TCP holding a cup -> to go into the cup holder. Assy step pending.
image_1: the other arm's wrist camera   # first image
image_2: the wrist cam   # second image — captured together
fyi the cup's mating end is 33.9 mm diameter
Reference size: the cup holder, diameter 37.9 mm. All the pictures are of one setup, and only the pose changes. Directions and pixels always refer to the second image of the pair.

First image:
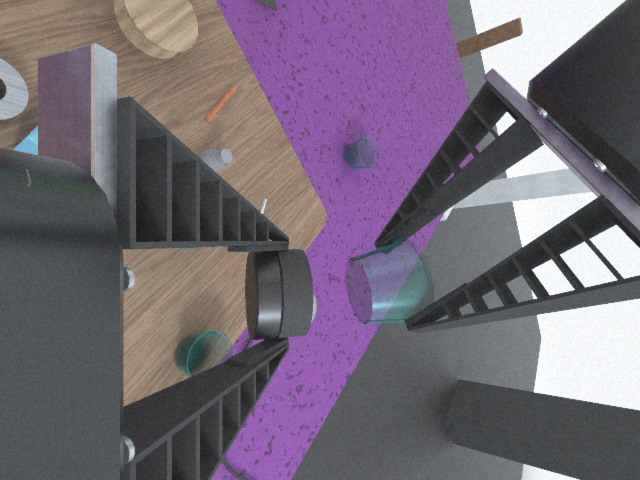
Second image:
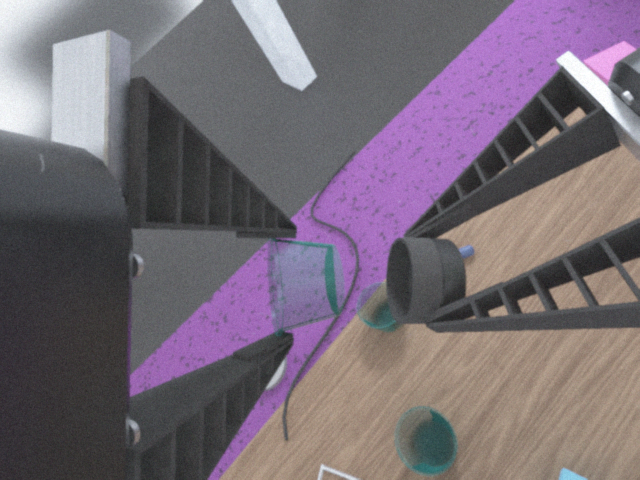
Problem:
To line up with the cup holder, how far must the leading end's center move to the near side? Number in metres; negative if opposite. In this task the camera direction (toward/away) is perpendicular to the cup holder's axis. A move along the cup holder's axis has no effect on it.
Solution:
0.002
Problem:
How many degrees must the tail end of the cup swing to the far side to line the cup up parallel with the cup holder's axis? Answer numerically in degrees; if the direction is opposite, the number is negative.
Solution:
6

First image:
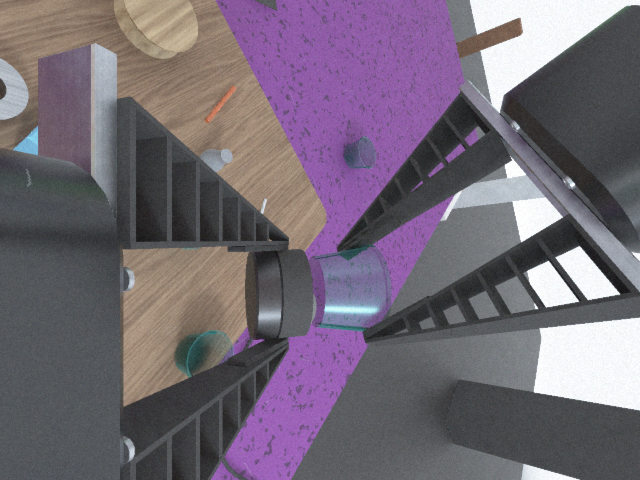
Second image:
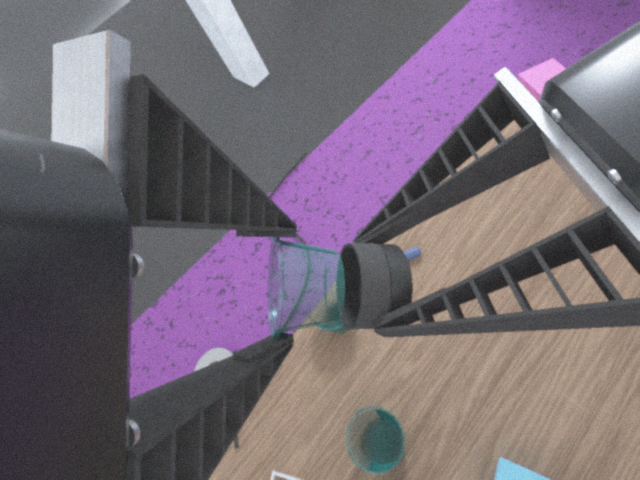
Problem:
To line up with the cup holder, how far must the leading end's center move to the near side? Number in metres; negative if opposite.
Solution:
0.000
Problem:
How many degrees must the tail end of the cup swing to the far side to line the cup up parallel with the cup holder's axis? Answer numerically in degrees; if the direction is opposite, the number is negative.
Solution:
0

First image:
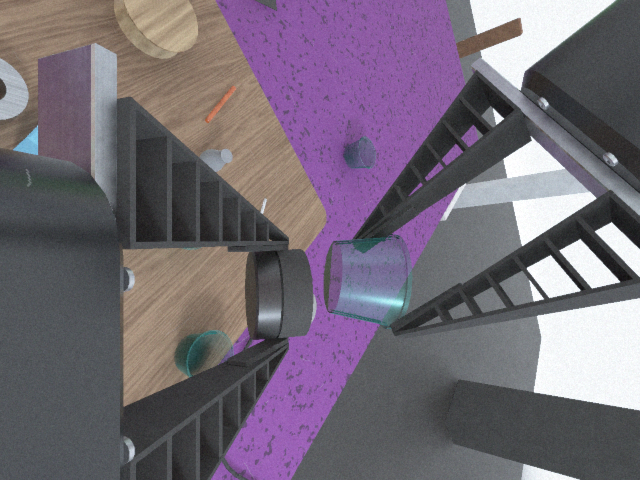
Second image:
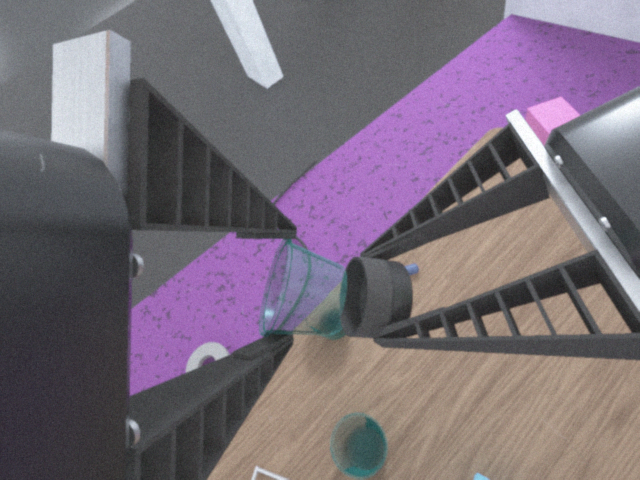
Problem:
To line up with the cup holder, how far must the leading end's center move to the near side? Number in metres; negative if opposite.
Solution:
-0.010
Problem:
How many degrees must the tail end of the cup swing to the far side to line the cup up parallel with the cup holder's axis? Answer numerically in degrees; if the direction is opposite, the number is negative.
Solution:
2

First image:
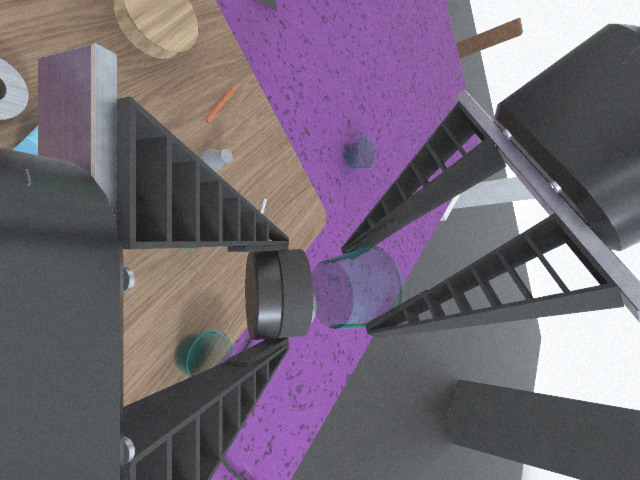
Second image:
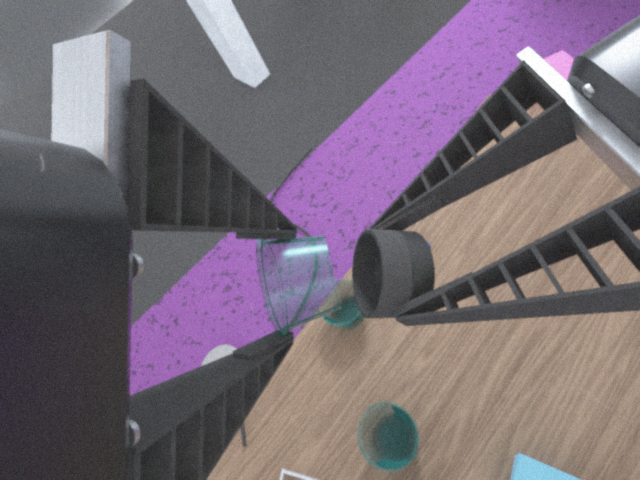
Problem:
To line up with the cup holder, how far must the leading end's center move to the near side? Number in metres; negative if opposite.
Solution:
0.002
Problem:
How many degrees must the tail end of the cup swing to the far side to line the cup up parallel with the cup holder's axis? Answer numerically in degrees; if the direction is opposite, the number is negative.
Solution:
-16
